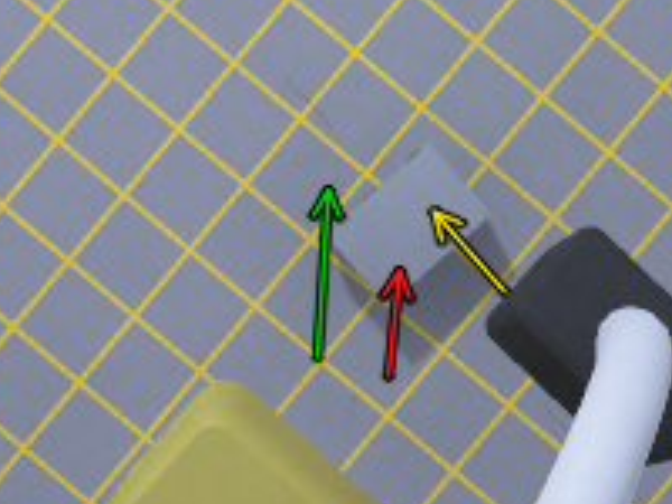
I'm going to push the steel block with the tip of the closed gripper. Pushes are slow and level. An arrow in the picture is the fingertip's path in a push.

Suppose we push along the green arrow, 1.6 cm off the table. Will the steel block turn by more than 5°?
Yes.
